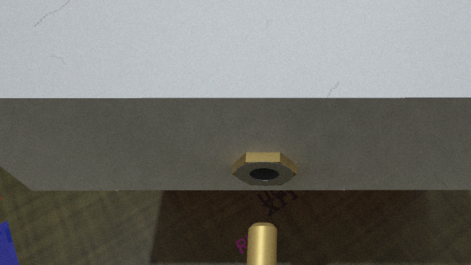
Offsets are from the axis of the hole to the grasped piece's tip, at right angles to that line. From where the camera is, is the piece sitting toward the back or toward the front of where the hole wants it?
back

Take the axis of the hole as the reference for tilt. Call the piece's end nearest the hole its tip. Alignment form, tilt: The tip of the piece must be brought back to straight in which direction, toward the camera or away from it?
The tip must be brought back 4° away from the camera.

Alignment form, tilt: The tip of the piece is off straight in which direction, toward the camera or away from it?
The tip is off straight by 4° toward the camera.
